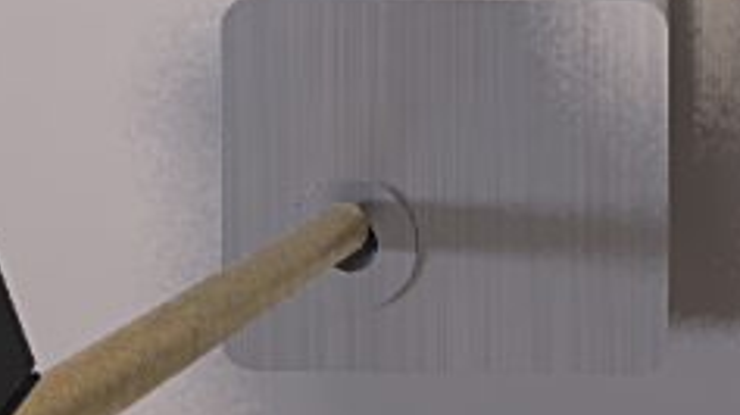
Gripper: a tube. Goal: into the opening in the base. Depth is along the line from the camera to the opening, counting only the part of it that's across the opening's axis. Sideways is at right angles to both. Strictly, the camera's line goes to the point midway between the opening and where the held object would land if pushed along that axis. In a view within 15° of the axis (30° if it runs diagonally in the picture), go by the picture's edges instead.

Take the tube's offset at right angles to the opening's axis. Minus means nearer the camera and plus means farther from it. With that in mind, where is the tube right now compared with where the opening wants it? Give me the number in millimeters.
-3 mm
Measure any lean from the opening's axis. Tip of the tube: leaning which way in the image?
Right
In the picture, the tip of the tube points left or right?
right
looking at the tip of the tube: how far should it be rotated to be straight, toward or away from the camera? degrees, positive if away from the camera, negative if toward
-8.1°
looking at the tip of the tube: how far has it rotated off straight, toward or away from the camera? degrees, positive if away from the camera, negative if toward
+8.1°
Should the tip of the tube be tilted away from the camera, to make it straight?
No
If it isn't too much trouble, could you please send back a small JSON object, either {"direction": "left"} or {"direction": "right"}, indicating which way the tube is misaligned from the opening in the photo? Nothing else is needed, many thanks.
{"direction": "left"}
